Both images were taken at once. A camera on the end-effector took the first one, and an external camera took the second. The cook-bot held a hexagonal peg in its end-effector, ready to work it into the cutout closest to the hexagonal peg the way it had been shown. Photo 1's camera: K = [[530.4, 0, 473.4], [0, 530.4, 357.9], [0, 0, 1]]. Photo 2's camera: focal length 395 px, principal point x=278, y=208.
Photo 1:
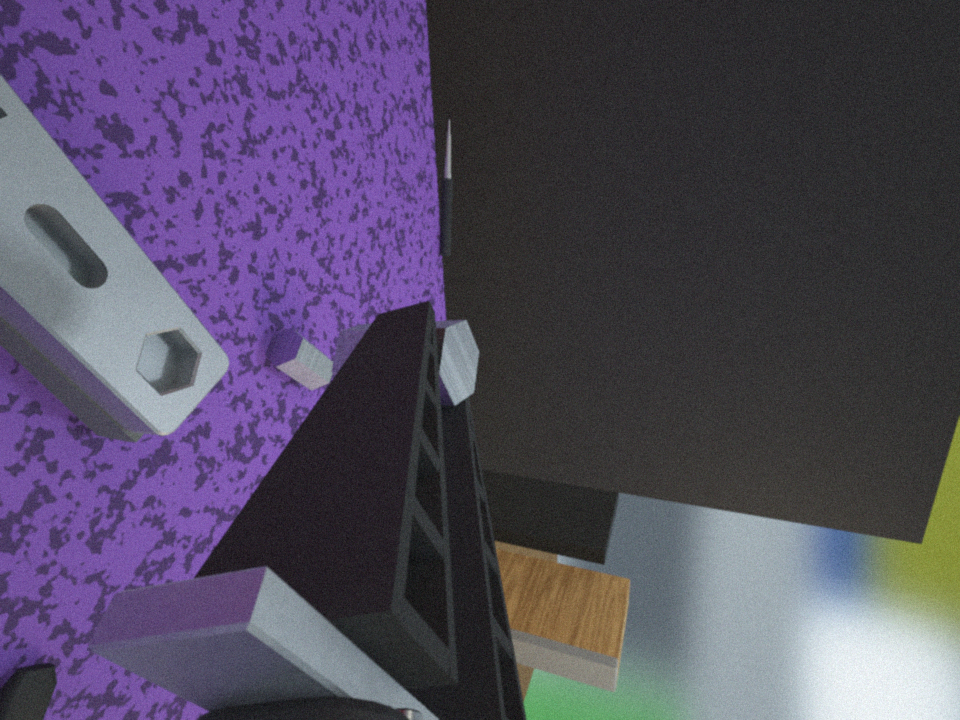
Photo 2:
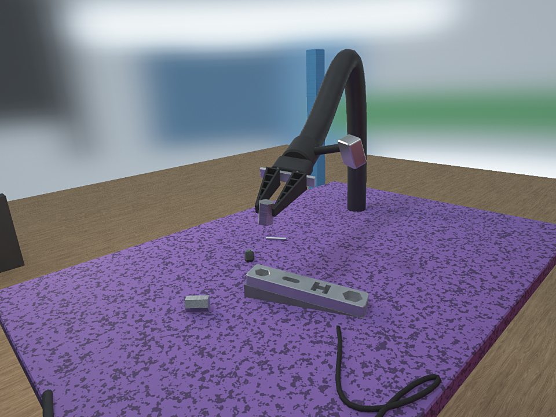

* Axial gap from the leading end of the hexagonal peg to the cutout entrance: 84.8 mm
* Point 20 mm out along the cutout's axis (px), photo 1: x=208, y=360
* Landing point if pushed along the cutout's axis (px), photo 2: x=262, y=272
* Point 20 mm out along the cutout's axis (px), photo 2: x=262, y=261
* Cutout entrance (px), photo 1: x=170, y=360
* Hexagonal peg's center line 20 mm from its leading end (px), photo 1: x=415, y=361
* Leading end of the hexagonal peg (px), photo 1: x=357, y=361
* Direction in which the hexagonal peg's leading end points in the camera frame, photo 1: [-0.90, 0.00, 0.43]
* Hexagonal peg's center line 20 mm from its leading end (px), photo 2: x=266, y=210
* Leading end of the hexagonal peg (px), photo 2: x=265, y=223
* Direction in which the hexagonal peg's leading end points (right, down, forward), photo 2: [-0.07, 0.93, 0.36]
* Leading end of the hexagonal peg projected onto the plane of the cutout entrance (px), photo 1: x=170, y=361
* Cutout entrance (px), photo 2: x=262, y=272
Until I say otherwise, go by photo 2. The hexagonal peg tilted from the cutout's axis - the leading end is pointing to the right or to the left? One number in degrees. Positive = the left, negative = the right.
0.0
